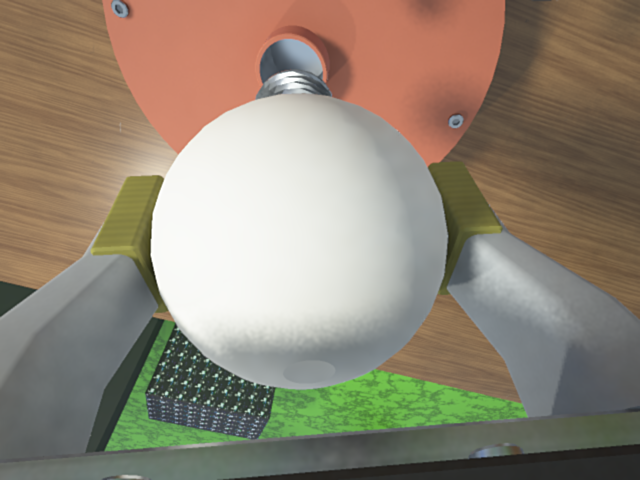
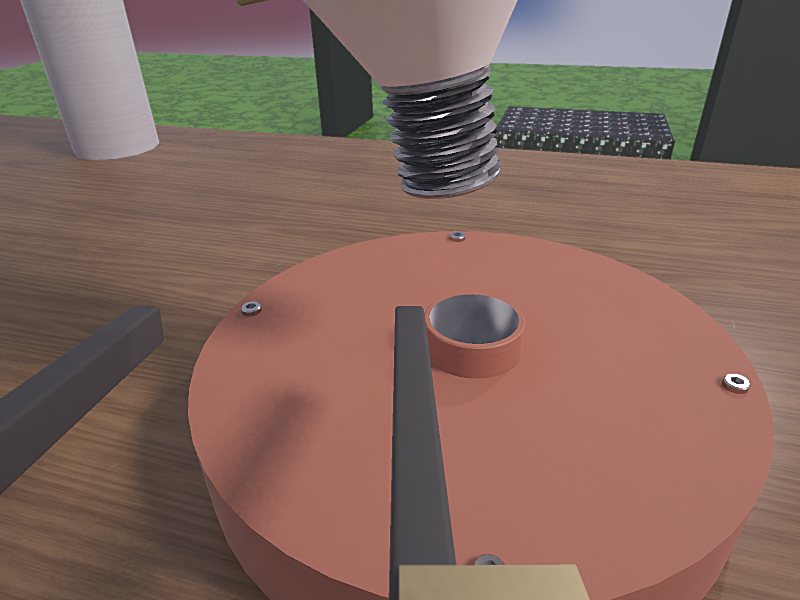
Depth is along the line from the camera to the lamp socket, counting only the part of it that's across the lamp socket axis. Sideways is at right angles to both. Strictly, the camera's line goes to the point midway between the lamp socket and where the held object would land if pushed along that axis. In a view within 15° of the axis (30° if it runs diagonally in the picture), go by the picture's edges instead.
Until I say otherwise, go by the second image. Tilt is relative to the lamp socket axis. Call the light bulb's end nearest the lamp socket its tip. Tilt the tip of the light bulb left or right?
Left
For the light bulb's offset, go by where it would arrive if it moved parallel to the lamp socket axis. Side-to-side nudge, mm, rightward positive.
8 mm
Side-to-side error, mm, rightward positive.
-8 mm
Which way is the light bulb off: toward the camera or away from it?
Toward the camera, 8 mm.
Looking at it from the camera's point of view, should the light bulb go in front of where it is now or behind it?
behind
